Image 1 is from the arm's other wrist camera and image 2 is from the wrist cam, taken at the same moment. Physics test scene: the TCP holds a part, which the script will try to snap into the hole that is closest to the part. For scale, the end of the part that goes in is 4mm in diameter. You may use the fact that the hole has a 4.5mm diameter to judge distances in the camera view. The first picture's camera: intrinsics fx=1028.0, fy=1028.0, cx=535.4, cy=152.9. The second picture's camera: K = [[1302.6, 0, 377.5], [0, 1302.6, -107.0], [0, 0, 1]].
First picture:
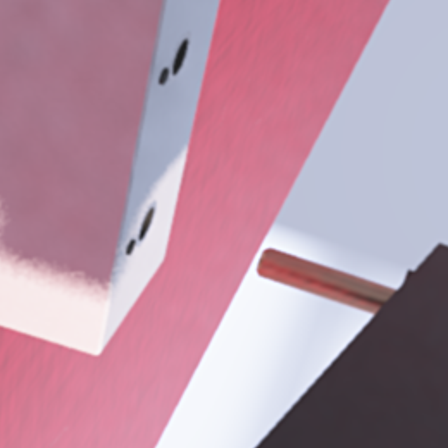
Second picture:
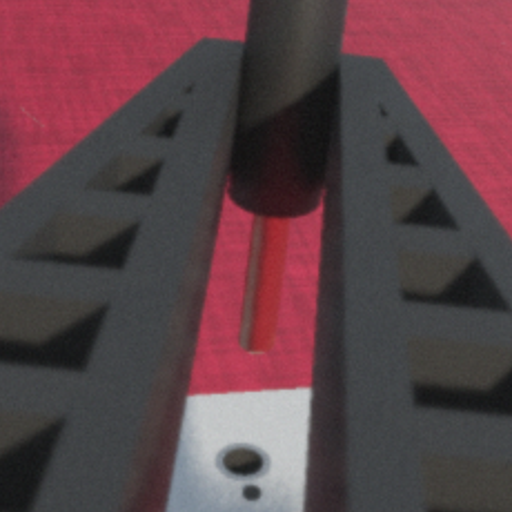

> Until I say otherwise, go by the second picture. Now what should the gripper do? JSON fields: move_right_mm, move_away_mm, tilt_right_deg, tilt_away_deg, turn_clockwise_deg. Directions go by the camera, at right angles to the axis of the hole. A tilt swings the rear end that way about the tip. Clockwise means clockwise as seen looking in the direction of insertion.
{"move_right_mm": 0.2, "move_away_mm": 0.0, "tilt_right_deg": 0, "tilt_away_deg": 0, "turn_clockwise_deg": 0}
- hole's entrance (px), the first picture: [146, 223]
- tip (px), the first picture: [259, 260]
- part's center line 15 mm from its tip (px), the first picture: [373, 298]
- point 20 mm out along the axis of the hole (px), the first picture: [300, 274]
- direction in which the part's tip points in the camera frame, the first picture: [-0.94, -0.33, -0.10]
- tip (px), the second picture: [255, 346]
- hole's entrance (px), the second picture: [243, 462]
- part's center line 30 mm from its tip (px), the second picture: [288, 87]
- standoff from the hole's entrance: 0.0146 m
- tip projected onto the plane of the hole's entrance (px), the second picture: [241, 462]
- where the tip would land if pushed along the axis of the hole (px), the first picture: [146, 222]
